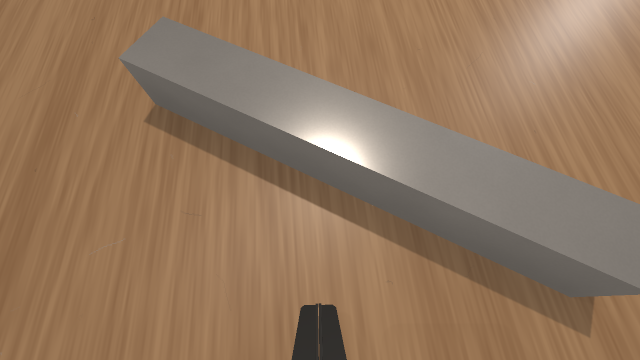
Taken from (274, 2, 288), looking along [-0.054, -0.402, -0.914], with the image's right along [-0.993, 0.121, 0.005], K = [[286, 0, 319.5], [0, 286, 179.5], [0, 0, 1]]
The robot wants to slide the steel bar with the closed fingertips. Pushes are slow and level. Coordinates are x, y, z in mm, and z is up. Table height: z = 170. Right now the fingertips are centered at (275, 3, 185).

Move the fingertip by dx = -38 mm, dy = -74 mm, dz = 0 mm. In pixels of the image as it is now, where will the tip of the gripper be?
(385, 114)

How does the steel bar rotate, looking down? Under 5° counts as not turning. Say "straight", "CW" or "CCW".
CCW
